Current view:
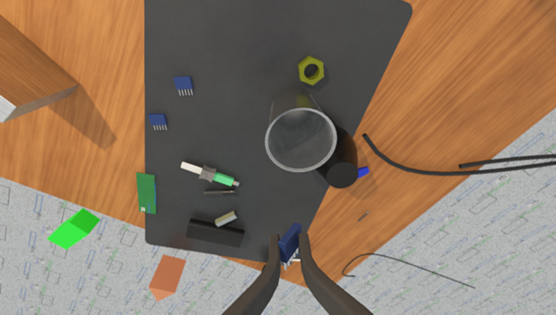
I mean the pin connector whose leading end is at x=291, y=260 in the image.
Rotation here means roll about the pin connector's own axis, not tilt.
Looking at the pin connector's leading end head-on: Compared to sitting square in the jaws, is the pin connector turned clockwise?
no

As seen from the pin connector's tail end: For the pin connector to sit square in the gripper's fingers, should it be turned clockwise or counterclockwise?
counterclockwise
